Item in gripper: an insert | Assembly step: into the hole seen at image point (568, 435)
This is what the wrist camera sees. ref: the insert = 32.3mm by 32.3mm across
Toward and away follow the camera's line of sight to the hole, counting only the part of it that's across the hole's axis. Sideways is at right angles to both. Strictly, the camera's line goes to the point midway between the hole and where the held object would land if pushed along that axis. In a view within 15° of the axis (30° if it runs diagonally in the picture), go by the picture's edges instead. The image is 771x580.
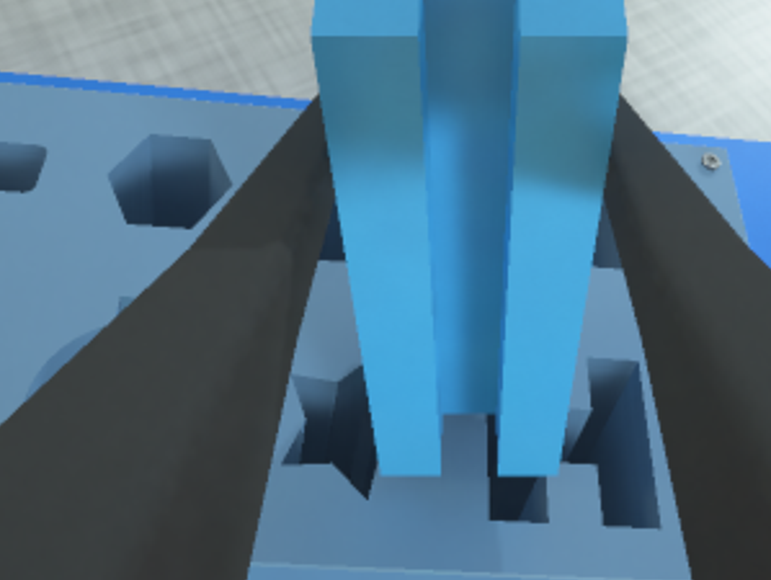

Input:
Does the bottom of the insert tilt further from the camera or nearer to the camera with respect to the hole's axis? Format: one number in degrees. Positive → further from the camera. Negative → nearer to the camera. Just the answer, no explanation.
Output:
8

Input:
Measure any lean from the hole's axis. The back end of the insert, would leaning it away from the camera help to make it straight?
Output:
Yes

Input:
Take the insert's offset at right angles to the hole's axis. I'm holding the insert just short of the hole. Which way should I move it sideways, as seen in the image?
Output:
Right.

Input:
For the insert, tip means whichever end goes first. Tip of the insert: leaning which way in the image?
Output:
Right

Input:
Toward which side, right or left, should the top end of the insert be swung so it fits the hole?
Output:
right

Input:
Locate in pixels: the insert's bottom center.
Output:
[469, 386]

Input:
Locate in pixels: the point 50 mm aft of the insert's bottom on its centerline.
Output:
[469, 260]

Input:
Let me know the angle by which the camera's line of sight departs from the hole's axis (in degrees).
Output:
28°

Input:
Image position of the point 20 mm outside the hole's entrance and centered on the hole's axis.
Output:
[592, 386]

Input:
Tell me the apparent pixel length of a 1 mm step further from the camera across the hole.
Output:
4.9

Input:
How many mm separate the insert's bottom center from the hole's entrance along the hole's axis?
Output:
7 mm

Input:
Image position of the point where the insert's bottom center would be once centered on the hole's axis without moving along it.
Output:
[576, 419]

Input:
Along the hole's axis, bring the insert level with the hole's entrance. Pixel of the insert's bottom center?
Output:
[463, 402]

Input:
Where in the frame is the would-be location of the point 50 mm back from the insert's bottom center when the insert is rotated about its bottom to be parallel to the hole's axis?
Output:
[517, 241]

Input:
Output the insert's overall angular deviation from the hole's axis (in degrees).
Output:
10°
